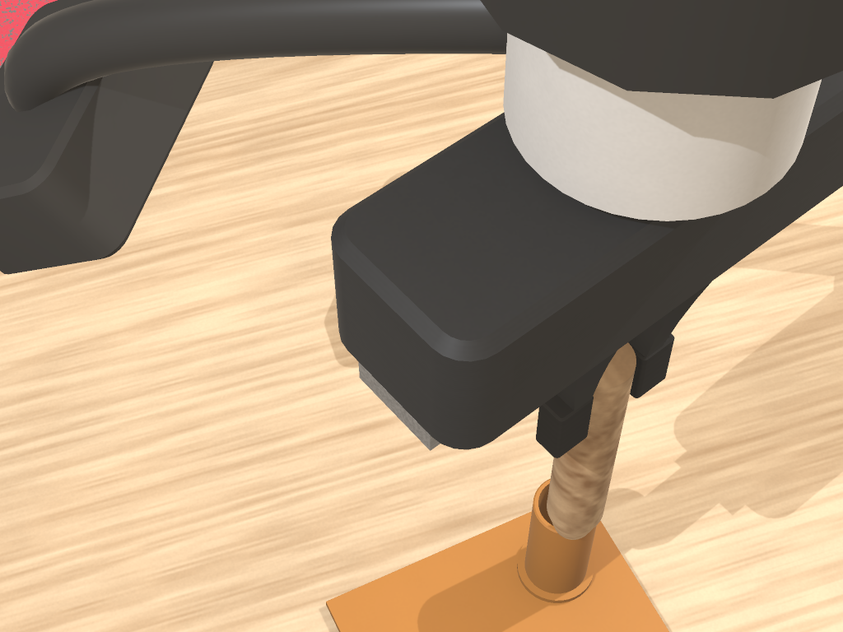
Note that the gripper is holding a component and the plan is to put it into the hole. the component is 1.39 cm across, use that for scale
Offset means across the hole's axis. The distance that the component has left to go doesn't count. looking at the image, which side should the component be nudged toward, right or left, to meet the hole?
left
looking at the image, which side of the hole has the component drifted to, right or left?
right
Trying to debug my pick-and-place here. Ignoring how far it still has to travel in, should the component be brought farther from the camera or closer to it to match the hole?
Farther
